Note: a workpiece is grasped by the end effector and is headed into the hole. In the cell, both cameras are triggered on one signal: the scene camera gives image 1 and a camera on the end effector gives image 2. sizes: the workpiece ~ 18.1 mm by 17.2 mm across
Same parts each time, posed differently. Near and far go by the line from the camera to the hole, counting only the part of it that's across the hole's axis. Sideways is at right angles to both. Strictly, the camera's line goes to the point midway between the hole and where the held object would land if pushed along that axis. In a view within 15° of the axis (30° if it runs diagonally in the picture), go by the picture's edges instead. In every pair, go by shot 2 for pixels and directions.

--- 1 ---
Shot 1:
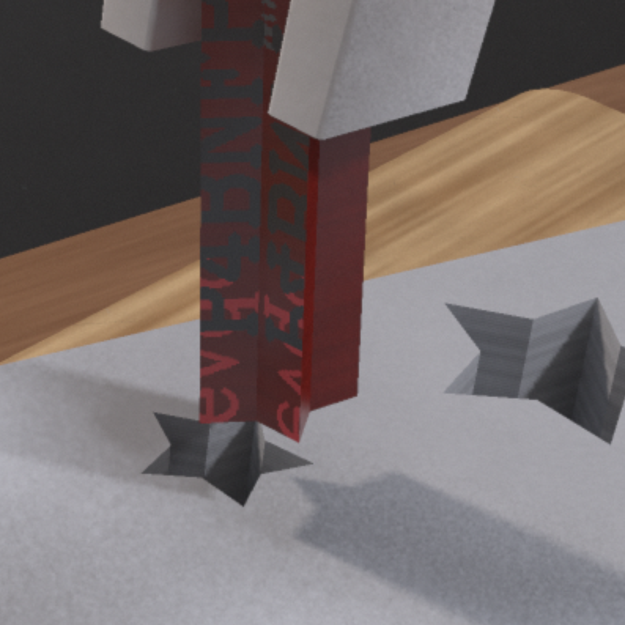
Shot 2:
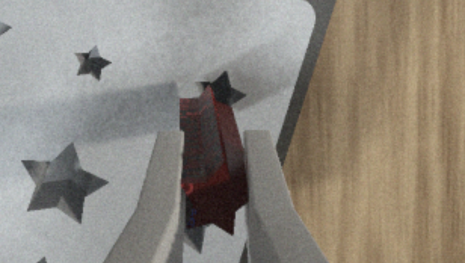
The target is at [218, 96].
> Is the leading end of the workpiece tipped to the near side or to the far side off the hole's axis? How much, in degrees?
Far side, 4°

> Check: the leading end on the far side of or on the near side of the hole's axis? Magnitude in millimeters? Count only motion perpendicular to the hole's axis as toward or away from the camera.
Far side, 1.1 mm
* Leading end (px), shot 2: [204, 110]

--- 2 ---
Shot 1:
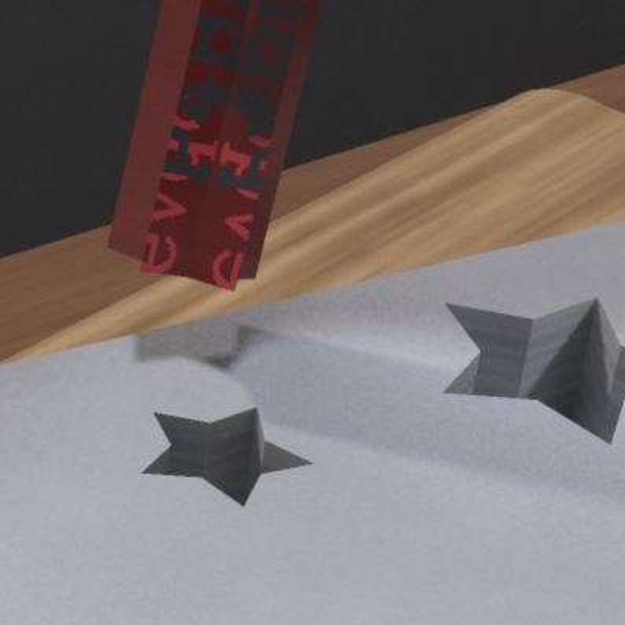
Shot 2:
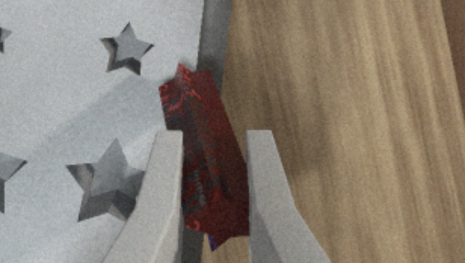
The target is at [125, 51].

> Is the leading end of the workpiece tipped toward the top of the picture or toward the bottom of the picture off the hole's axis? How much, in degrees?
Up, 18°

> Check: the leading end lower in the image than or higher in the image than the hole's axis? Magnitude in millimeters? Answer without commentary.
Lower, 9.8 mm
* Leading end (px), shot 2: [186, 85]

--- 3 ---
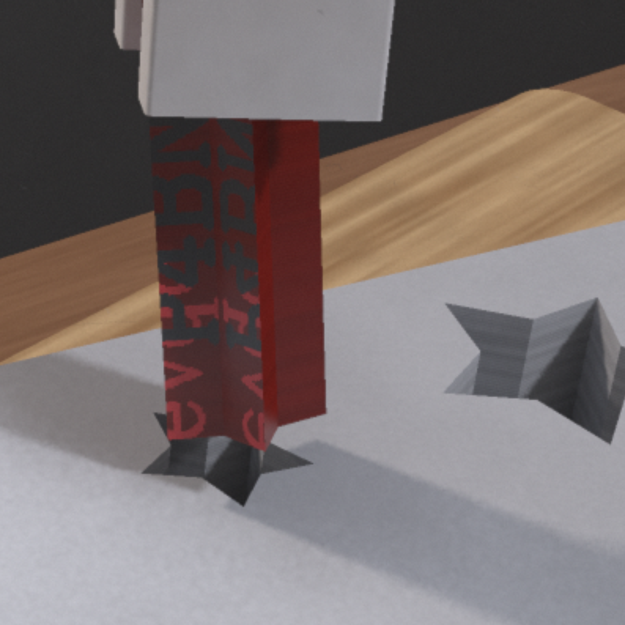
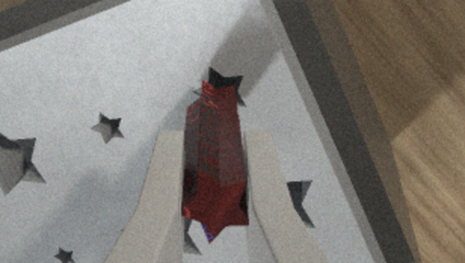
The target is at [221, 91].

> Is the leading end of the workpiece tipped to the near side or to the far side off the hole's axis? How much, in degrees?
Far side, 9°

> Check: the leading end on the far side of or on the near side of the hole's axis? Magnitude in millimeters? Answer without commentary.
Far side, 1.6 mm
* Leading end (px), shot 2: [214, 103]

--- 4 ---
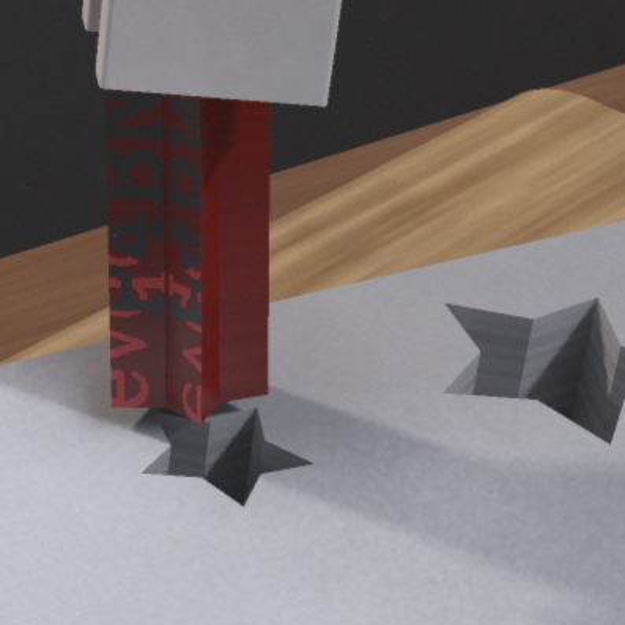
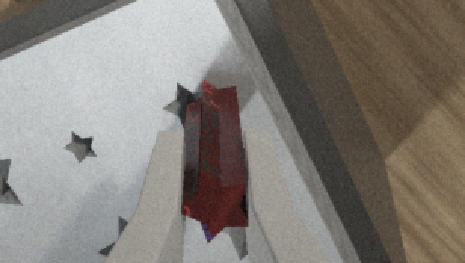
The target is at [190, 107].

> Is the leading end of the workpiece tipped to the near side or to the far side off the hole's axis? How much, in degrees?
Far side, 8°

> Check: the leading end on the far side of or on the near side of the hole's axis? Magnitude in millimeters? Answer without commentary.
Near side, 6.6 mm
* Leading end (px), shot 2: [214, 103]

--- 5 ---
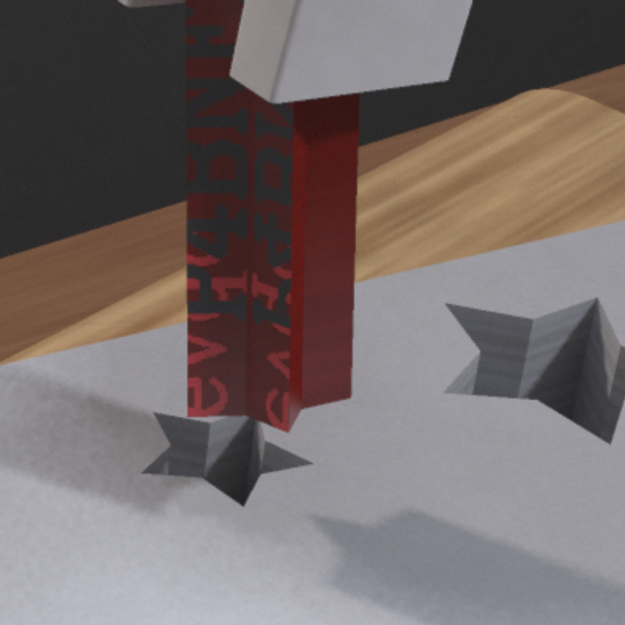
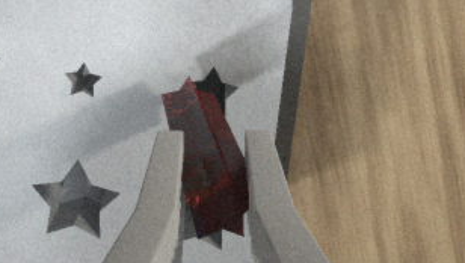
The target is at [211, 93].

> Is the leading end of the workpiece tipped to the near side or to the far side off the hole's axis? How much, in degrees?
Near side, 1°

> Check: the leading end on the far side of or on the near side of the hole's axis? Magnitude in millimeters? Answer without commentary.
Near side, 1.9 mm
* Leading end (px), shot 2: [187, 102]
